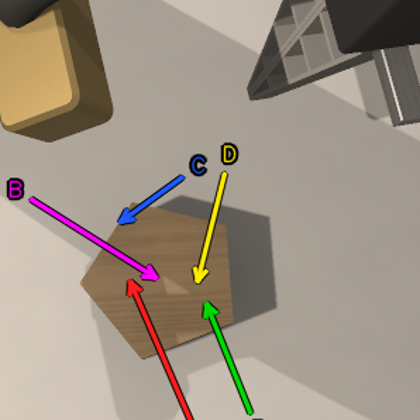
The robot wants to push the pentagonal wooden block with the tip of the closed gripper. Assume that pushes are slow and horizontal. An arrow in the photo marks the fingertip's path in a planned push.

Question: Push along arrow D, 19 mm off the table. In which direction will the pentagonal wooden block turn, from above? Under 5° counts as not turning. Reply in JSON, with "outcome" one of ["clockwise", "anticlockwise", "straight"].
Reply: {"outcome": "clockwise"}

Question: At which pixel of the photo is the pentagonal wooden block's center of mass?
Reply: (163, 281)

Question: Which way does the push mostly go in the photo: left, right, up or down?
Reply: down

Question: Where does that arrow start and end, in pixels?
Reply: From (224, 174) to (197, 280)
